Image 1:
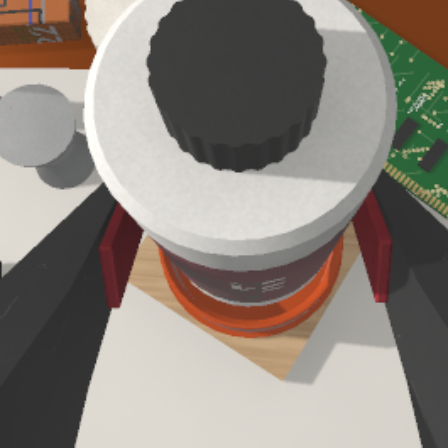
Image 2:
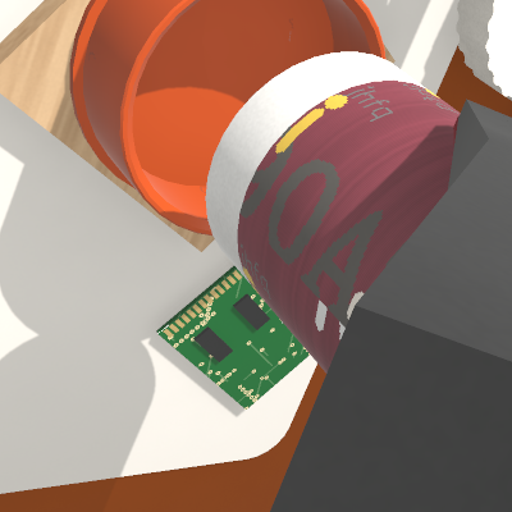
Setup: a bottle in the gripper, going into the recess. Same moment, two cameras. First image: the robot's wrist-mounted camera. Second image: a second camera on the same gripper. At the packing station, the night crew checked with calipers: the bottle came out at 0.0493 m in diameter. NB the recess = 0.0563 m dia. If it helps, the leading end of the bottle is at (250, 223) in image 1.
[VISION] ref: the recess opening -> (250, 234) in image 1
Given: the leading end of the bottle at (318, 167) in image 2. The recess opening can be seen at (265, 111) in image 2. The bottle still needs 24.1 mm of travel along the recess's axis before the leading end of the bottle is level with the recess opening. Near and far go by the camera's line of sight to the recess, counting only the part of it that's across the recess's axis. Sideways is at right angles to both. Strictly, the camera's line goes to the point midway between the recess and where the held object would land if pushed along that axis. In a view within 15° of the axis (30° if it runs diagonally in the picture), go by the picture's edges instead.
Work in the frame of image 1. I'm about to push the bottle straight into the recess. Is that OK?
Yes. It's lined up and straight, so slide it straight in.
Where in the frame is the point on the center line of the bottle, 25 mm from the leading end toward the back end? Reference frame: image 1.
(248, 203)
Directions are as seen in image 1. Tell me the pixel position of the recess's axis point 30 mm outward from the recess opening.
(248, 215)
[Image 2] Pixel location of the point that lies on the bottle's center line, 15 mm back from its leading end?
(360, 206)
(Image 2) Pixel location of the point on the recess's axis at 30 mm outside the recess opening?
(340, 180)
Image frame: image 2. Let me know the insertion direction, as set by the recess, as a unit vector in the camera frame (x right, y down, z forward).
[-0.59, -0.56, 0.57]
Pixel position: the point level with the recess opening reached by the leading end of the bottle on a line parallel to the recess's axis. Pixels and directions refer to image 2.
(259, 113)
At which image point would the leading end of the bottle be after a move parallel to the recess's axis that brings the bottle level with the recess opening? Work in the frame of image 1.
(251, 238)
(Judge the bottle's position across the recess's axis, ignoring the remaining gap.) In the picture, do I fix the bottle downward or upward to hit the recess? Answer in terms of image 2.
Fix it upward in the picture.
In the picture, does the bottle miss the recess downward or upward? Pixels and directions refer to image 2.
It misses downward in the picture.
